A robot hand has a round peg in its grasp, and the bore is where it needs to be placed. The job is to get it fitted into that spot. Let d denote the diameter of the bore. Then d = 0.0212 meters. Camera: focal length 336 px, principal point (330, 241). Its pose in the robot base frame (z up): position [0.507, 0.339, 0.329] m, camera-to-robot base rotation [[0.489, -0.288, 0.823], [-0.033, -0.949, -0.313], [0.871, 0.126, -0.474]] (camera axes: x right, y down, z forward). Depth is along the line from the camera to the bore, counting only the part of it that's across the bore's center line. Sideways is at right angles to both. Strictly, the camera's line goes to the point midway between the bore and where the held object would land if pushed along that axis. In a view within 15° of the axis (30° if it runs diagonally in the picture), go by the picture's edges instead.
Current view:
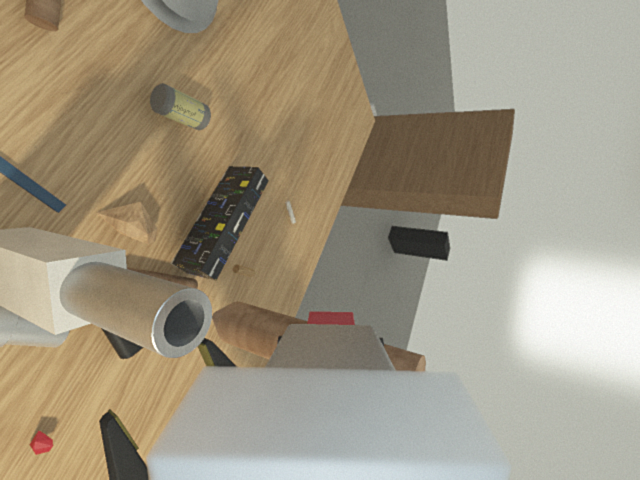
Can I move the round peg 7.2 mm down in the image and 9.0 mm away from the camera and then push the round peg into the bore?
Not yet. That move goes the wrong way. Move the round peg 7.2 mm down in the image and 9.0 mm toward the camera. Then guide it straight in.

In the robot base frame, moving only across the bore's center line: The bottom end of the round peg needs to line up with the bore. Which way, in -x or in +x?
-x

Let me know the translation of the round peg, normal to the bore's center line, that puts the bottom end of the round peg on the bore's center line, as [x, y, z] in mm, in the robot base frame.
[-11.5, 0.8, 0.0]

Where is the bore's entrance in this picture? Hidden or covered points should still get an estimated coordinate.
(185, 323)

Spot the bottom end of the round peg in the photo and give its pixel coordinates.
(216, 316)

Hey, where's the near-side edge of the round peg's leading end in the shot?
(212, 314)

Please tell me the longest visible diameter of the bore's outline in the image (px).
51 px

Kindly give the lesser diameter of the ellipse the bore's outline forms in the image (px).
36 px

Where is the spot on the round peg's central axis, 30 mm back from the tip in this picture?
(265, 332)

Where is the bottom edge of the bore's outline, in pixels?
(174, 346)

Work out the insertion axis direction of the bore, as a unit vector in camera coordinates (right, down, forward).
[-0.87, -0.13, 0.47]

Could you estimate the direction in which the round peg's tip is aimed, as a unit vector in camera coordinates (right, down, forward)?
[-0.87, -0.13, 0.48]

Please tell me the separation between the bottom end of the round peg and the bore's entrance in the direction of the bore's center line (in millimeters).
7.0 mm

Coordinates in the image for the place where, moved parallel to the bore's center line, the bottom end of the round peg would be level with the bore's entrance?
(205, 312)

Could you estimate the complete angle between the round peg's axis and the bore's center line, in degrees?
1°
